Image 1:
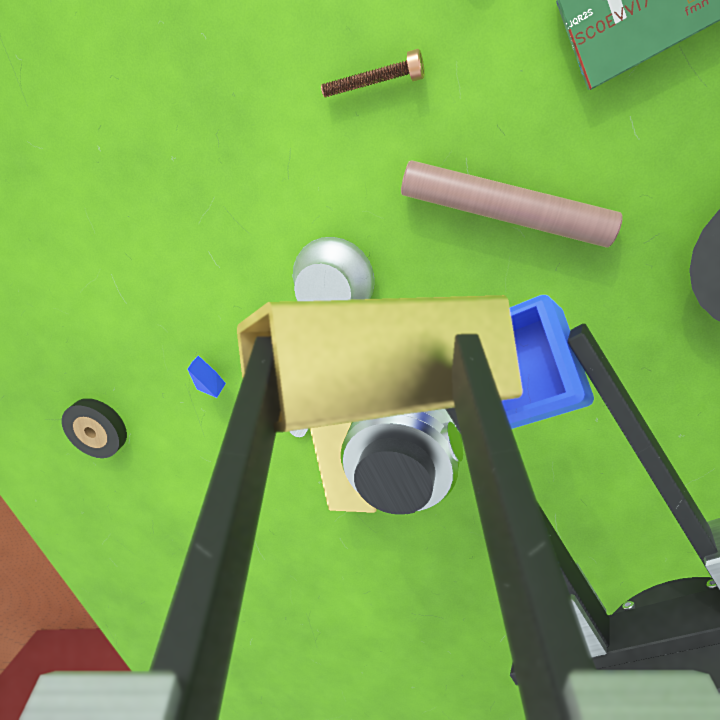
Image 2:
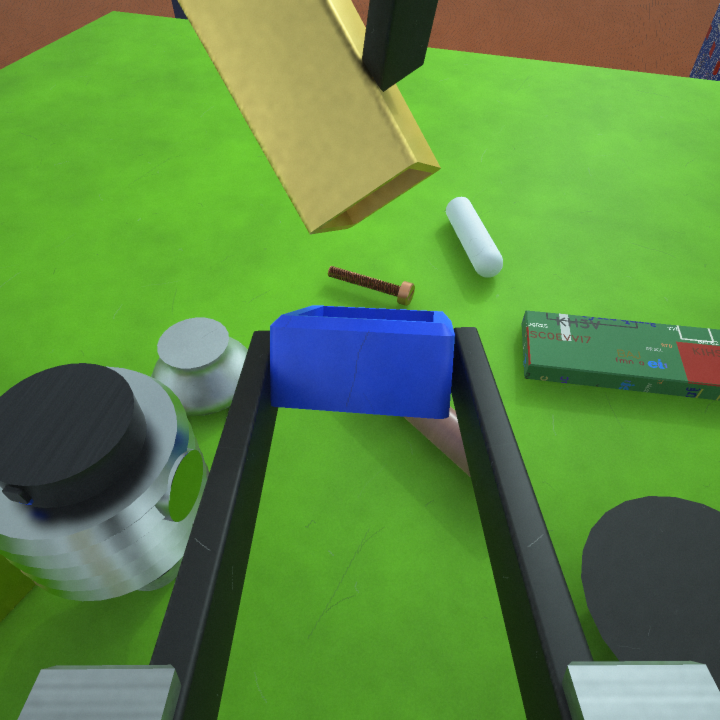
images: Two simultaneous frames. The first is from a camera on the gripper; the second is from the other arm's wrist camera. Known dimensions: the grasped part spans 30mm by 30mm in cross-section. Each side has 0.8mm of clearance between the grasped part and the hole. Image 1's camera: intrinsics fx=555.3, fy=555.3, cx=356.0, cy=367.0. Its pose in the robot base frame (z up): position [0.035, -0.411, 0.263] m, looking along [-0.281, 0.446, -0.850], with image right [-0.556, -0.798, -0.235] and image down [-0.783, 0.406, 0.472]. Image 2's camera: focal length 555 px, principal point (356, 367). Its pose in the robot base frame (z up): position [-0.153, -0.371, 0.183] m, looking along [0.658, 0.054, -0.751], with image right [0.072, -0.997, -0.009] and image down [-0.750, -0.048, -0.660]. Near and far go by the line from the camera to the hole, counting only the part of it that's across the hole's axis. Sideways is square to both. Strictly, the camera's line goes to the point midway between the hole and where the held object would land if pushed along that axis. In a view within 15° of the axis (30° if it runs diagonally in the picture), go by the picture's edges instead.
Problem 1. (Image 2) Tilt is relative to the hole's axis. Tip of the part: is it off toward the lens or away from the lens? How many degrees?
Toward the lens, 4°
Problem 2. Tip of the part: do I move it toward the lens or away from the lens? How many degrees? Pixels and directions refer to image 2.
Away from the lens, 4°
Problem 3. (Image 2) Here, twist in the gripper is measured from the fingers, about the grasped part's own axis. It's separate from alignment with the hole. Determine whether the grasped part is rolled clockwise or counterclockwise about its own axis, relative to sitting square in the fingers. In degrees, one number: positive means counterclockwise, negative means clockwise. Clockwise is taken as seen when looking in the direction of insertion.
15
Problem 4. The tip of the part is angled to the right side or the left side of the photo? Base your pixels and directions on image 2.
It is angled to the right side.
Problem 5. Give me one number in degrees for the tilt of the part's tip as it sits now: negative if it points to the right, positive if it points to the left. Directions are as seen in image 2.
-32°
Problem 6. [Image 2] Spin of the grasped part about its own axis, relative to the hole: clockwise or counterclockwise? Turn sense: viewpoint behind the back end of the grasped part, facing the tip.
clockwise
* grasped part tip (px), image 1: (481, 353)
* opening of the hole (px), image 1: (506, 363)
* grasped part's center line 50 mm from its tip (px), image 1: (335, 366)
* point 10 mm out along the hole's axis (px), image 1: (497, 360)
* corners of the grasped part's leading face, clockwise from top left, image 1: (445, 315), (507, 293), (523, 397), (458, 404)
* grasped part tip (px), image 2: (378, 199)
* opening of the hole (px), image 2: (371, 313)
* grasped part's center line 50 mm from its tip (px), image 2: (275, 13)
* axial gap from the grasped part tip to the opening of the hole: 28.0 mm
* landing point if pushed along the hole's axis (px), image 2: (373, 313)
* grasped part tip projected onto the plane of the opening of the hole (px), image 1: (508, 364)
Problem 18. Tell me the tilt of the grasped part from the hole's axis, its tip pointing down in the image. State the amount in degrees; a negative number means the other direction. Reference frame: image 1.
-21
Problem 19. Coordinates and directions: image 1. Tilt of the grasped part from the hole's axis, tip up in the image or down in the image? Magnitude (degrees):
up, 21°
